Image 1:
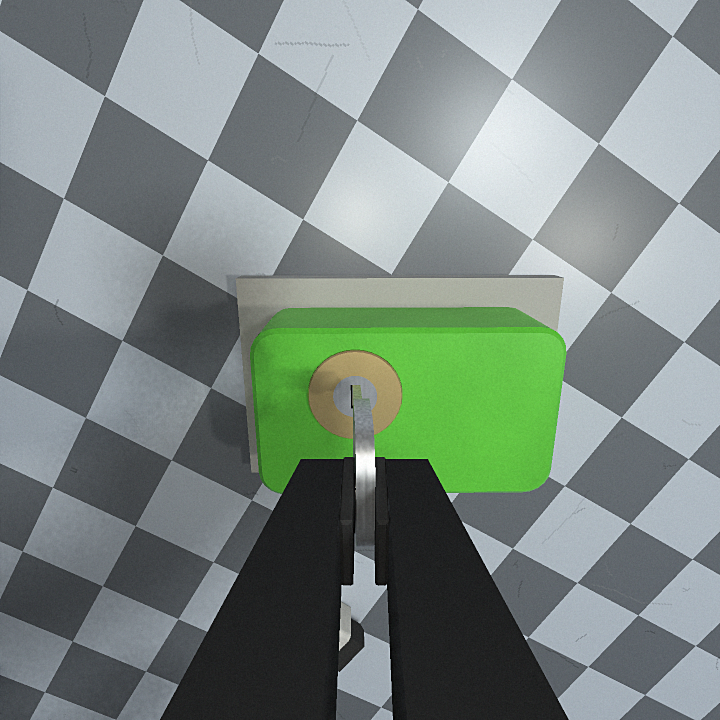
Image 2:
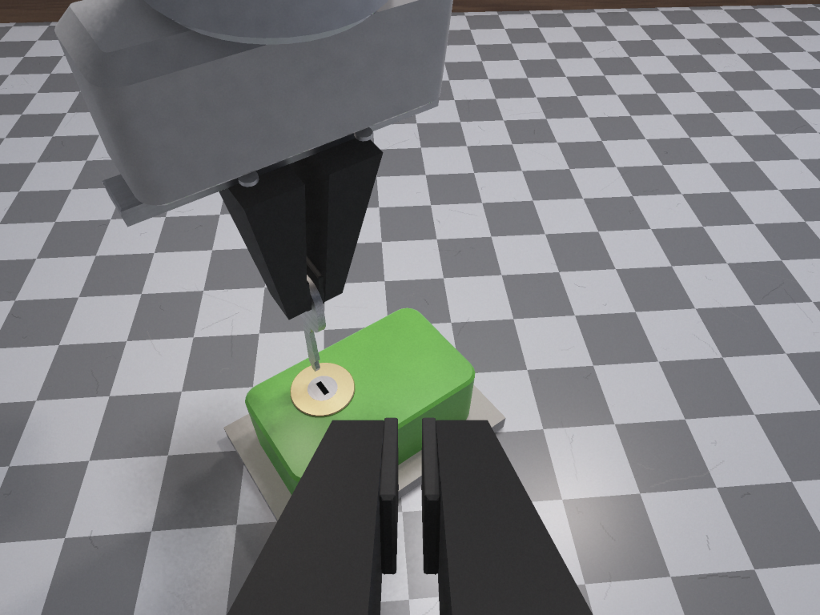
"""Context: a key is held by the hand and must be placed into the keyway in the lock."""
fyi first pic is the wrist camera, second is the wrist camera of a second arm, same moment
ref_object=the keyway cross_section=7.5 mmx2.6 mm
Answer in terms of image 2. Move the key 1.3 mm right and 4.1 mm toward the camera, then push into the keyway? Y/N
No. Tilt the key's tail end 2° toward the camera, pivoting on its tip. Then make that move, and slide it straight in.
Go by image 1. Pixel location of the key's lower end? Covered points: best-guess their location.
[356, 393]
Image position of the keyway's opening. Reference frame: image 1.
[355, 396]
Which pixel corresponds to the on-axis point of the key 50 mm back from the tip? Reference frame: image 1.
[364, 489]
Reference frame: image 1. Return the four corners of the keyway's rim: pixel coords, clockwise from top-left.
[350, 384], [359, 384], [359, 408], [350, 408]
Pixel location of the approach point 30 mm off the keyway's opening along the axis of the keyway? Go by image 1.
[355, 443]
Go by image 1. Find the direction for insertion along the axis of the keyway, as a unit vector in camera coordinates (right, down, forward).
[-0.02, -0.30, 0.95]
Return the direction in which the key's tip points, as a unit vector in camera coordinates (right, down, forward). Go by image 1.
[-0.04, -0.28, 0.96]
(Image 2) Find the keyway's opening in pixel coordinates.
[322, 388]
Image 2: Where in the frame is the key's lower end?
[316, 369]
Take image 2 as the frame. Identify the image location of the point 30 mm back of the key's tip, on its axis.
[308, 321]
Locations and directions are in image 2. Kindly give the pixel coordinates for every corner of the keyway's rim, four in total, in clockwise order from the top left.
[315, 383], [320, 380], [329, 392], [324, 395]
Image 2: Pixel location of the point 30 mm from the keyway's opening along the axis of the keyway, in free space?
[314, 344]
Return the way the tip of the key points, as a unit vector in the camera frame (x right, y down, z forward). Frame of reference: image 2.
[-0.02, 0.70, 0.71]
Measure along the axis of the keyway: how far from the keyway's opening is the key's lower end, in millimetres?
8.8 mm
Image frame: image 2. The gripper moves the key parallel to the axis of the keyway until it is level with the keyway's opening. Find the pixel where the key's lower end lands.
[318, 381]
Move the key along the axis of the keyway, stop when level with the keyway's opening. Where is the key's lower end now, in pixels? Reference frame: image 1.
[356, 382]
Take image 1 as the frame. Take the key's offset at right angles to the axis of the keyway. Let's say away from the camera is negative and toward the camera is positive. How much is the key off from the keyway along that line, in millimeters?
+4.3 mm
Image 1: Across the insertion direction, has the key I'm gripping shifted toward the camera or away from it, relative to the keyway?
It has shifted toward the camera.
